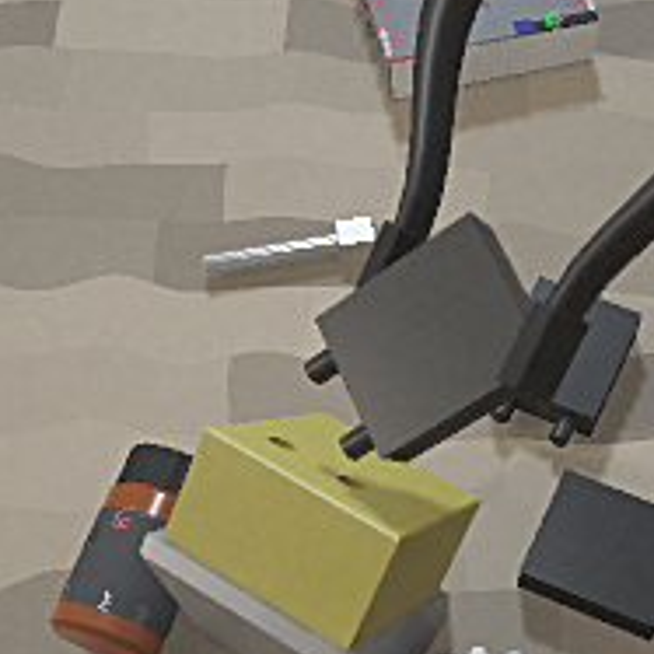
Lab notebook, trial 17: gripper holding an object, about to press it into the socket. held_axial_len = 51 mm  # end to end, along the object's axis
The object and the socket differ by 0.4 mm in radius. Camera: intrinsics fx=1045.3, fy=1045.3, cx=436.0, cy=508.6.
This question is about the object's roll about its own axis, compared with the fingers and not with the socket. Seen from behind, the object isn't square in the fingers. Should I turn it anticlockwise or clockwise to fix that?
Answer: clockwise

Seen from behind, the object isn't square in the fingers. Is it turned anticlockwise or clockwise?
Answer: anticlockwise

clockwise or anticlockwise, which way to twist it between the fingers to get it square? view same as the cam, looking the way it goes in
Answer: clockwise

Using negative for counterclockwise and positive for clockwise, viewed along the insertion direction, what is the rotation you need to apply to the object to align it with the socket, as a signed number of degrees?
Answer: -11°

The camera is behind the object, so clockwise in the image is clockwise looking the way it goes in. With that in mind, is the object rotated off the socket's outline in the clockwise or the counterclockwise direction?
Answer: It's rotated off in the clockwise direction.

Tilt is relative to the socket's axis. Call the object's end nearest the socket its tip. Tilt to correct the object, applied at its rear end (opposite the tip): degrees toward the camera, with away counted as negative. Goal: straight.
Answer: -12°

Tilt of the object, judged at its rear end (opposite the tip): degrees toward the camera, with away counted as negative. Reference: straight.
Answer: 12°

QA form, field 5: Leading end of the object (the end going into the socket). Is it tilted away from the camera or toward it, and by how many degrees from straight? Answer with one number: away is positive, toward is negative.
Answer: 12°

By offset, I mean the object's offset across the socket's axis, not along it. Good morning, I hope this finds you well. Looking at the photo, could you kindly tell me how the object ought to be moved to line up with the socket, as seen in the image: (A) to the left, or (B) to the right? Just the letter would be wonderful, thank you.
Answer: B

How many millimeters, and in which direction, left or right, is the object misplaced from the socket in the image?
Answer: 2.0 mm, left

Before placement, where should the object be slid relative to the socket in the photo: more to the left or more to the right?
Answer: It should be slid more to the right.

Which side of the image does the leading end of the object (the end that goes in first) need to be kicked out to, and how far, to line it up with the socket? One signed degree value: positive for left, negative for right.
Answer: -31°
